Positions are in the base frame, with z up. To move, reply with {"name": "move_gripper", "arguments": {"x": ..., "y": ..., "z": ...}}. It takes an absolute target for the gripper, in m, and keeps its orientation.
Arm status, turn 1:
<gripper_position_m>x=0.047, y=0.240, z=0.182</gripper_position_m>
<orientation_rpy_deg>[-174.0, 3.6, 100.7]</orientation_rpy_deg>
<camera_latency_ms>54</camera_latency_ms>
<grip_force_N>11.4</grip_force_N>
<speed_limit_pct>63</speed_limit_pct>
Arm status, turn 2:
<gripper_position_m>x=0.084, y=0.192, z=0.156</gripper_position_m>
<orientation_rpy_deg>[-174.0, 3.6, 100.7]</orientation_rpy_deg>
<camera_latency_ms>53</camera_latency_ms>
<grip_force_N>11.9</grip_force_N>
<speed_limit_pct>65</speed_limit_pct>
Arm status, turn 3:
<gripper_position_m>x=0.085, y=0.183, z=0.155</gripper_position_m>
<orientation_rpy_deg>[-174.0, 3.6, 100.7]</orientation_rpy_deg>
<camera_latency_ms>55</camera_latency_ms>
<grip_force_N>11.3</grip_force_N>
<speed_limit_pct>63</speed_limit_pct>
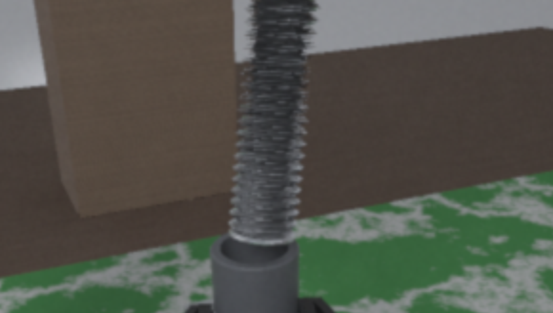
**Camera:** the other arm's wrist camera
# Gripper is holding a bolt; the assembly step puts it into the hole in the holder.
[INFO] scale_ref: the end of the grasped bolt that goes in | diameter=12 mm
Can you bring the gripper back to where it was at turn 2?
{"name": "move_gripper", "arguments": {"x": 0.084, "y": 0.192, "z": 0.156}}
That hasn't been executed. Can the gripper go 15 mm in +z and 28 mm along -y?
{"name": "move_gripper", "arguments": {"x": 0.085, "y": 0.155, "z": 0.170}}
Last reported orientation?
[-174.0, 3.6, 100.7]
